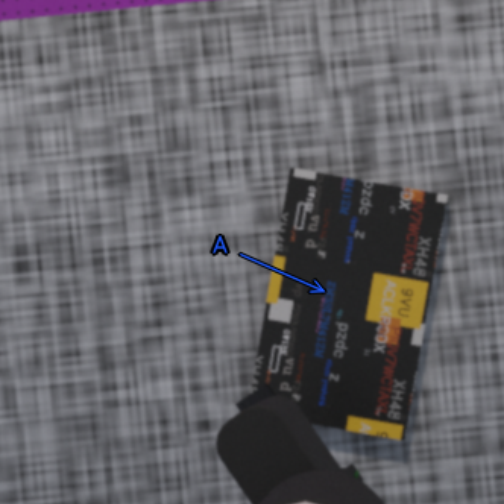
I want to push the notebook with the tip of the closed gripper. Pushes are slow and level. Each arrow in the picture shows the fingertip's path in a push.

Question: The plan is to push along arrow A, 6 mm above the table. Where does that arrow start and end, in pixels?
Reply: From (240, 254) to (323, 291)

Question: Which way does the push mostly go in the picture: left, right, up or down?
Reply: right

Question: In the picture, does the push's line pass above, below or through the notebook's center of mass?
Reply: Through it

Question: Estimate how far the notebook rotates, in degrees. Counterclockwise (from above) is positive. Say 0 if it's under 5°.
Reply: 0
